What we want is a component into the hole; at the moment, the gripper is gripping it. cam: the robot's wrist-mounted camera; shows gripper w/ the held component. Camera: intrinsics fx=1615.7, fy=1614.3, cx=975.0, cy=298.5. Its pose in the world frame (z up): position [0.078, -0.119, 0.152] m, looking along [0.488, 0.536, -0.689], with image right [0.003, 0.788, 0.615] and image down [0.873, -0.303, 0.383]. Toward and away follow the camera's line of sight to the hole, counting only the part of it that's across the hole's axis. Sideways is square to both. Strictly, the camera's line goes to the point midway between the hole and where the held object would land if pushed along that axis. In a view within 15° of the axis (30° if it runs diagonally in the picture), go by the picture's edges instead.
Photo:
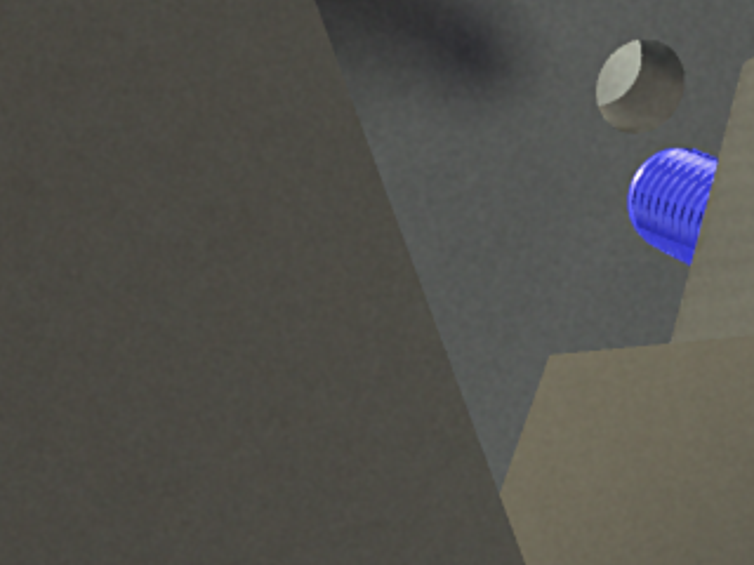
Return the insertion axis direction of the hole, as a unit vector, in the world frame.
[0.00, 0.00, -1.00]

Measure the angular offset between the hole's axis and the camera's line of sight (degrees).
32.7°

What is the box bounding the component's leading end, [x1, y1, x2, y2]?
[626, 147, 720, 247]

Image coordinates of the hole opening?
(641,87)

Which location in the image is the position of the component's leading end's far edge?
(712,221)

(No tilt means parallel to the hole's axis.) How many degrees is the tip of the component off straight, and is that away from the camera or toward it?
7.5°, away from the camera

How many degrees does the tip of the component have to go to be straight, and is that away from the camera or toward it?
7.5°, toward the camera

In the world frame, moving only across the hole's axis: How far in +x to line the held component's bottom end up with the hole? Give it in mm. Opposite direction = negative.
-1.6

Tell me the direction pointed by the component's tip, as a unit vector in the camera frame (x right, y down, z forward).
[-0.58, -0.25, 0.77]

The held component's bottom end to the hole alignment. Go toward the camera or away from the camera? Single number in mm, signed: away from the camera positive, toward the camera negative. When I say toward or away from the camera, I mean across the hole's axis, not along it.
+3.7

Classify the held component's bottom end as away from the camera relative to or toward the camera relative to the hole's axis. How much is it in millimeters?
toward, 3.7 mm

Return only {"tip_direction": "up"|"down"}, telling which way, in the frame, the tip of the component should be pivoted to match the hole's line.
{"tip_direction": "up"}

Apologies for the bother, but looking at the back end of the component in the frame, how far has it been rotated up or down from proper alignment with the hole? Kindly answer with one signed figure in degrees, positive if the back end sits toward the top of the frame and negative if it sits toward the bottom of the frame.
+5.4°

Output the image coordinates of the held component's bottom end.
(674,198)

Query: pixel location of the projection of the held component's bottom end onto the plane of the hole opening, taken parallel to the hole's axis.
(569,124)

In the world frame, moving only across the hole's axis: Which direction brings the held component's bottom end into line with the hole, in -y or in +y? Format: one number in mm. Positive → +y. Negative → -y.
+6.8
